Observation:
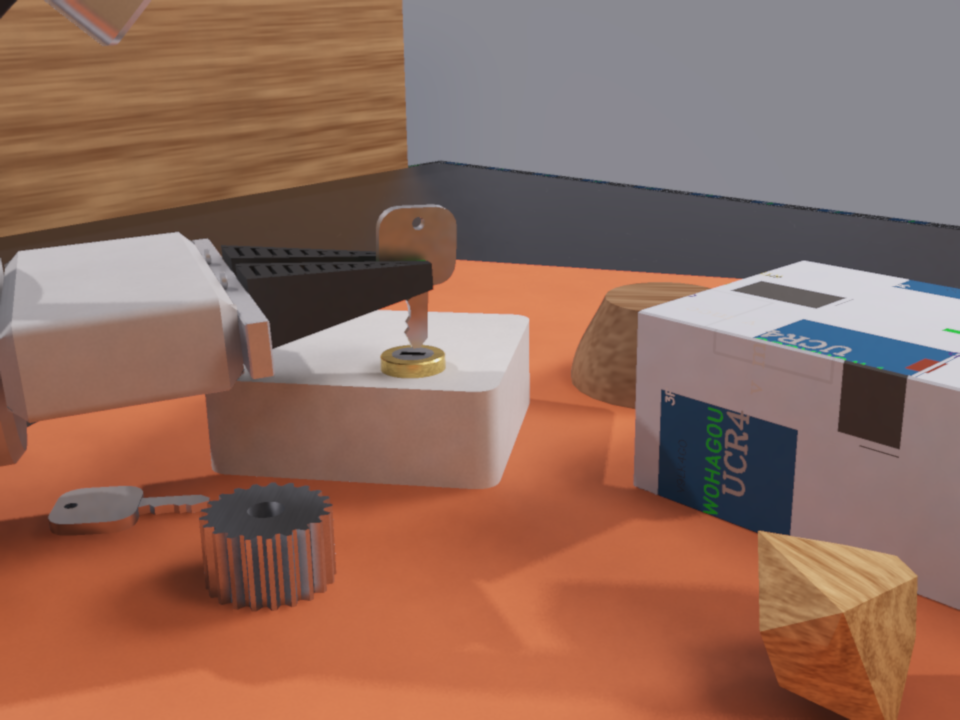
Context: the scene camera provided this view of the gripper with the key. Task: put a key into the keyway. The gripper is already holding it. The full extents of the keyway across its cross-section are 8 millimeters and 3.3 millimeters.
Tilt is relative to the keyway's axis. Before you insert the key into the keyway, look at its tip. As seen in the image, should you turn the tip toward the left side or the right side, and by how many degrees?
The right side, 2 degrees
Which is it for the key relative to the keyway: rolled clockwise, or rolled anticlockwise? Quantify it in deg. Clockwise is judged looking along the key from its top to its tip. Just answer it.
30° anticlockwise
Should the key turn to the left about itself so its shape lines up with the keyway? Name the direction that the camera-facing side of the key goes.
Yes
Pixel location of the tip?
(415, 346)
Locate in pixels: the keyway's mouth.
(412, 353)
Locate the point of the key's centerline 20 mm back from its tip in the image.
(415, 285)
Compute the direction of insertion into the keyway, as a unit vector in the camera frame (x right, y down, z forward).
[0.02, 0.95, 0.30]
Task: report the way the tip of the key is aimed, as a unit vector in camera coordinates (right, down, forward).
[-0.03, 0.95, 0.31]
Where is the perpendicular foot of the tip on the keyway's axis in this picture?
(412, 346)
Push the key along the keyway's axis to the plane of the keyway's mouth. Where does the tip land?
(415, 353)
